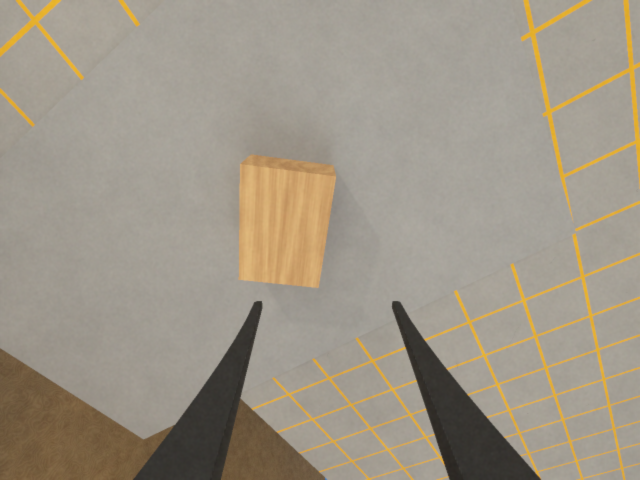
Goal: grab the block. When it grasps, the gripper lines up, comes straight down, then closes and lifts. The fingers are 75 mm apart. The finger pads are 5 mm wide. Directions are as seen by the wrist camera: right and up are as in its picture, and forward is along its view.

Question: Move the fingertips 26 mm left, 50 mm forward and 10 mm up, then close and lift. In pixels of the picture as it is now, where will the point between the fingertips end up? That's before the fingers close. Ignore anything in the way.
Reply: (290, 276)

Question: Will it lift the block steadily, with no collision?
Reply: No.
